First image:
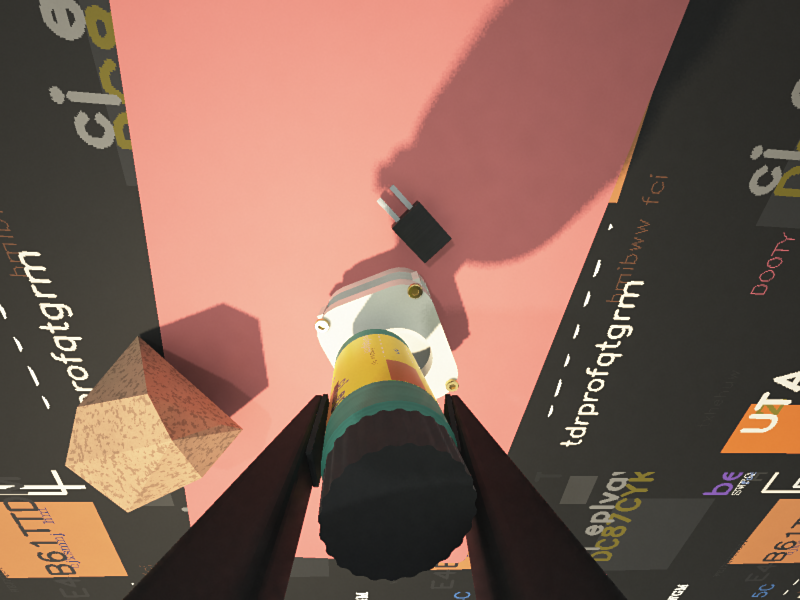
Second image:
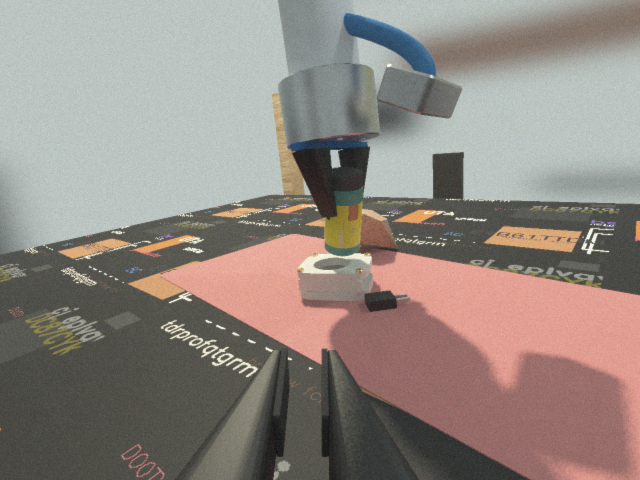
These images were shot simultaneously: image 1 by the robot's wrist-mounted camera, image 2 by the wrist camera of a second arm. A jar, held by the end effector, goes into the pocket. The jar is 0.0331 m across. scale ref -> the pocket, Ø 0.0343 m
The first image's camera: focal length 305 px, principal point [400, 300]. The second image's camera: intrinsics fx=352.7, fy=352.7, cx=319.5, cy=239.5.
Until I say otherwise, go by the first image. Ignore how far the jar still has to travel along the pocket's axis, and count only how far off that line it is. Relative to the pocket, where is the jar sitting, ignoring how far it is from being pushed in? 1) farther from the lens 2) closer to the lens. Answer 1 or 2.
2
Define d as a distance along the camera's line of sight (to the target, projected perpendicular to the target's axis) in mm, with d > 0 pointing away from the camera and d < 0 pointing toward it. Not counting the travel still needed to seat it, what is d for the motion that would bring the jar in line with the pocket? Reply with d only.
6.1
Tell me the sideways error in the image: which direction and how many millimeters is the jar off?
Left, 10.3 mm
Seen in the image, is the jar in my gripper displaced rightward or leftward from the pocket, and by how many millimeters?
Leftward, 10.3 mm
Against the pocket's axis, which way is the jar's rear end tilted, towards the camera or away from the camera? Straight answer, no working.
towards
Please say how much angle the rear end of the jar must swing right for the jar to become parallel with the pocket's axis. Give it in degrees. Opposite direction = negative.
-6
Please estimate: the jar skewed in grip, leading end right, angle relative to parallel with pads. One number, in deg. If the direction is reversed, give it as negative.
-9
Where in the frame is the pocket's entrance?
[397, 359]
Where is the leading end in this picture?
[374, 364]
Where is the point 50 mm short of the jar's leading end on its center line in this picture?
[387, 437]
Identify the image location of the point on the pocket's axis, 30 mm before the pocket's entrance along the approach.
[400, 404]
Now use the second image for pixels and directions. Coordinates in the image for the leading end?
[342, 248]
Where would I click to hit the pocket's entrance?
[331, 263]
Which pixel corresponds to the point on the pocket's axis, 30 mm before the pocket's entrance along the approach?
[328, 232]
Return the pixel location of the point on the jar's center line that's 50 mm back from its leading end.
[343, 198]
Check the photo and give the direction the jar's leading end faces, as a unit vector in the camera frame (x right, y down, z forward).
[0.00, 0.89, 0.45]
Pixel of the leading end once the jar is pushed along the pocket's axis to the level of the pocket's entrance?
[343, 260]
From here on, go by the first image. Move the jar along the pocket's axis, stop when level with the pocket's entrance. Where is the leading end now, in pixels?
[375, 349]
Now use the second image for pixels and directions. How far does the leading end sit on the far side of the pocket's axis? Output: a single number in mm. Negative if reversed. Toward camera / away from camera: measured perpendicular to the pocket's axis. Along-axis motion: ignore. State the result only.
4.6
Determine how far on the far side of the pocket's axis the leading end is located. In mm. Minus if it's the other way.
4.6
